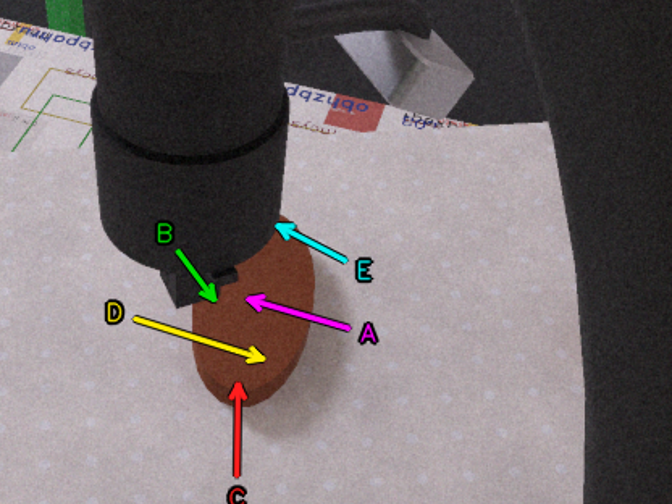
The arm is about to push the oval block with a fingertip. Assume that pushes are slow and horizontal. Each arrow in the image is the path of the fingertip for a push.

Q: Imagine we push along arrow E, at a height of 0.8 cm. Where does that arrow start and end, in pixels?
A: From (344, 260) to (278, 225)

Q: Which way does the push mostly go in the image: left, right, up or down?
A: left

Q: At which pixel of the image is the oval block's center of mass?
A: (253, 303)

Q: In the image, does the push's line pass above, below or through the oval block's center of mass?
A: Above it

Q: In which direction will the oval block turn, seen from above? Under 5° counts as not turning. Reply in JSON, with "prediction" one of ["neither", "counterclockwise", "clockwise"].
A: {"prediction": "counterclockwise"}
